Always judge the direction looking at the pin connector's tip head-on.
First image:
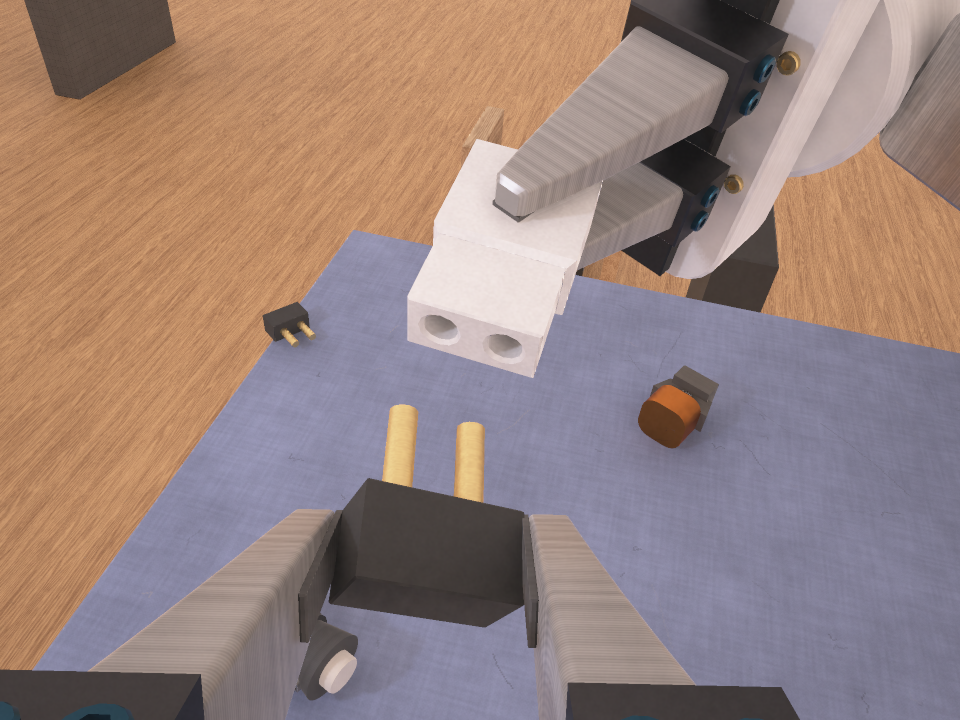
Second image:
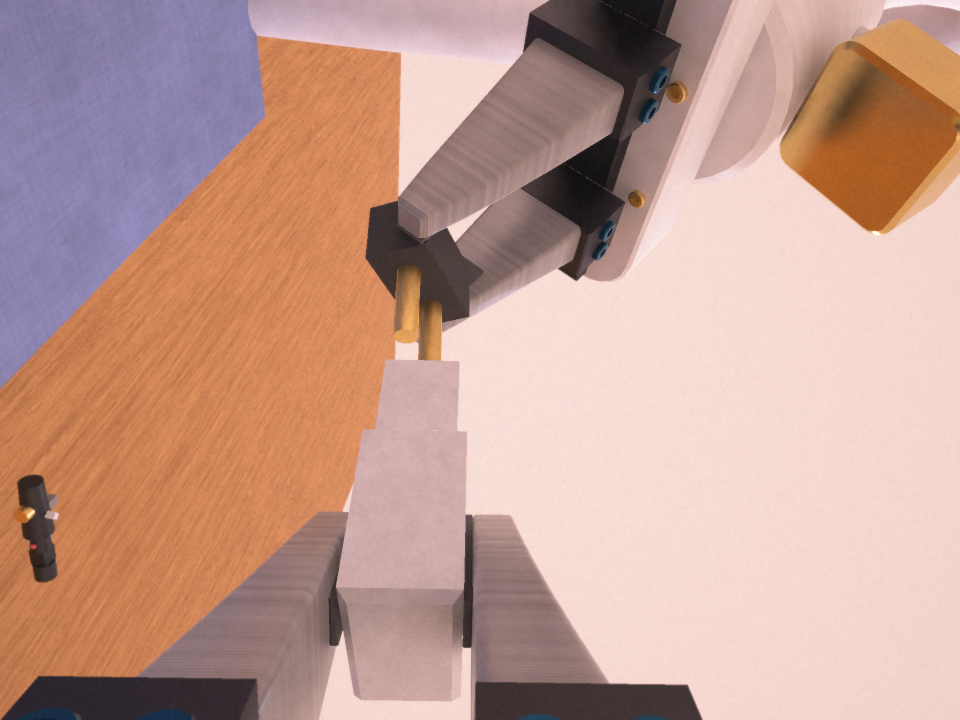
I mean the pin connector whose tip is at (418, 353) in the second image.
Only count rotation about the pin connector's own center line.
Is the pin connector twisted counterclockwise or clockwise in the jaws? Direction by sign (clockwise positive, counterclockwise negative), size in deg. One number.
-25

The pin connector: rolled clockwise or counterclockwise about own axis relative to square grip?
counterclockwise
